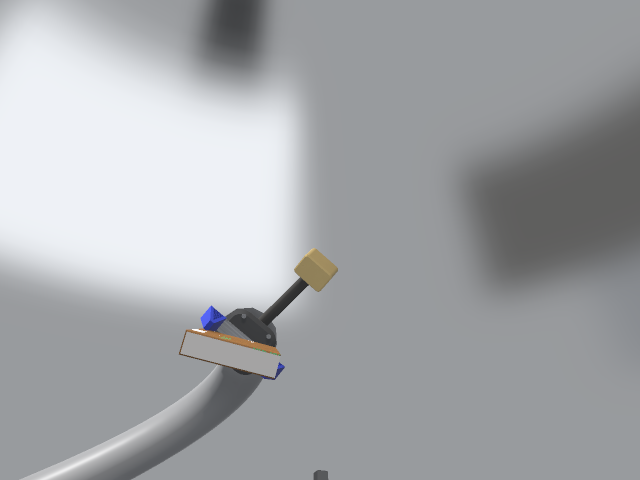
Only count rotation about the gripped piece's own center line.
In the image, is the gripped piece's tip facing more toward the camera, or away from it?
toward

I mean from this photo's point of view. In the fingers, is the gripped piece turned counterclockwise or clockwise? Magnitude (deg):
24° counterclockwise

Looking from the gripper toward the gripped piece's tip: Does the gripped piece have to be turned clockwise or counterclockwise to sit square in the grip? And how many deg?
24° counterclockwise
